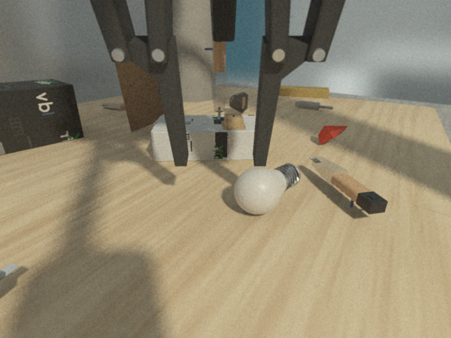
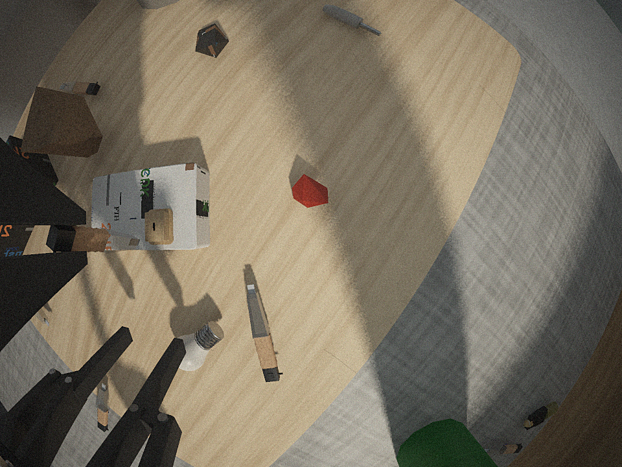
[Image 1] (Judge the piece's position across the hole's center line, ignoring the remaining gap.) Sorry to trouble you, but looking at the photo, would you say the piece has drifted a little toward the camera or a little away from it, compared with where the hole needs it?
toward
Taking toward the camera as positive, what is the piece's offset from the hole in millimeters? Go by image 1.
9 mm
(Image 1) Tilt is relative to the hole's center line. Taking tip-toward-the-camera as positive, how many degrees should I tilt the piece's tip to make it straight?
-3.8 degrees
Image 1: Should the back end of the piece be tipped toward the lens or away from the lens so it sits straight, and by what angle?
Toward the lens, 3.8°
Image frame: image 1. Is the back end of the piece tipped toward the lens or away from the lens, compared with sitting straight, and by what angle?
Away from the lens, 3.8°
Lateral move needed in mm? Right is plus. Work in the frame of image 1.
10 mm
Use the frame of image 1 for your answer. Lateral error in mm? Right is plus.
-10 mm
